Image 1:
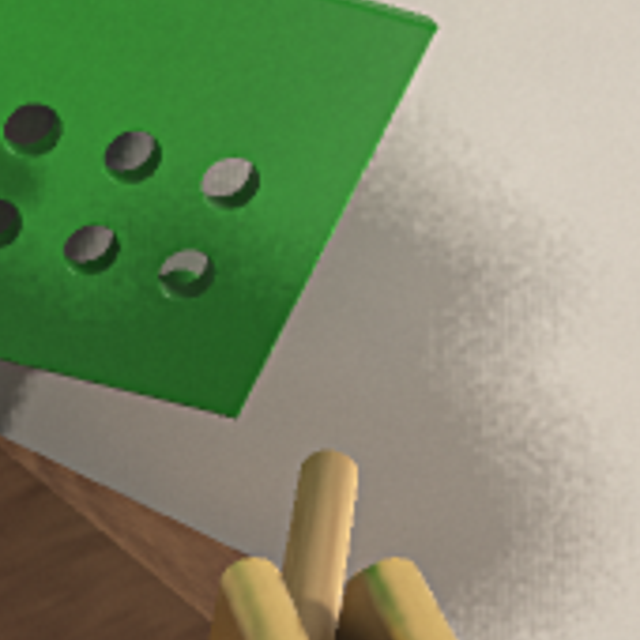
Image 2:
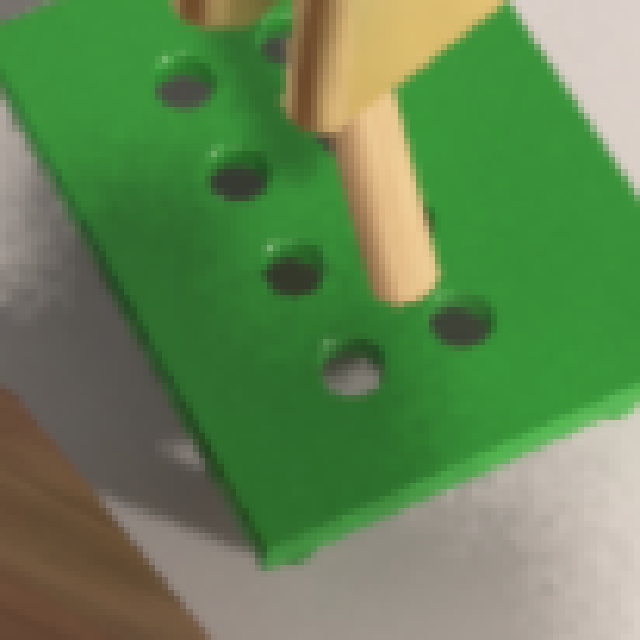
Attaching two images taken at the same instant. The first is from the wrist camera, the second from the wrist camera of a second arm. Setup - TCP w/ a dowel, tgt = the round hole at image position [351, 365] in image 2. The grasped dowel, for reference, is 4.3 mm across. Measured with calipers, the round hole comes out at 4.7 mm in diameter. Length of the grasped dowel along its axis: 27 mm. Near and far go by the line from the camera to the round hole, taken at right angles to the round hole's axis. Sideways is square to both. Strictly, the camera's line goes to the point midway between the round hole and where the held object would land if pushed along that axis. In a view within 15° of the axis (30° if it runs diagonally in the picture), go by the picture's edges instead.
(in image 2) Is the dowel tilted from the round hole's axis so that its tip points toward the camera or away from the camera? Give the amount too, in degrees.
Toward, 11 deg
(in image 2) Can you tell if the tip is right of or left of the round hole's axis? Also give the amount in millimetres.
Right, 2.5 mm
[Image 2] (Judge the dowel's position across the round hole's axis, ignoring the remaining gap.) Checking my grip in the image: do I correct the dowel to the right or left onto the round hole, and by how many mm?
Left, 2.5 mm
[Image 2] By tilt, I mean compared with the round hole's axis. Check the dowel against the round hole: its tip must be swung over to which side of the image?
Left
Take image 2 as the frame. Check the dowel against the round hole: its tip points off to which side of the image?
Right
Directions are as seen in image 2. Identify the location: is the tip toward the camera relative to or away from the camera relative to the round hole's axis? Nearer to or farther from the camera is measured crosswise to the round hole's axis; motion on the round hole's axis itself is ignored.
Toward
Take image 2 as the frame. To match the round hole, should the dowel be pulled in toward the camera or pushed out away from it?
Pushed out
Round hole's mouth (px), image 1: x=186, y=275
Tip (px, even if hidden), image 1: x=329, y=469
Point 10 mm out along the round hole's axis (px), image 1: x=213, y=331
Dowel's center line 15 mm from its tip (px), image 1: x=311, y=582
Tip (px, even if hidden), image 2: x=404, y=282
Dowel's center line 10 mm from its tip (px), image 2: x=375, y=169
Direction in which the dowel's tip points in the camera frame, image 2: [0.26, 0.64, 0.72]
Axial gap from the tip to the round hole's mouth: 24.5 mm
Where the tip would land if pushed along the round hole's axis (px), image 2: x=369, y=459
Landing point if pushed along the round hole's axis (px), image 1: x=250, y=318
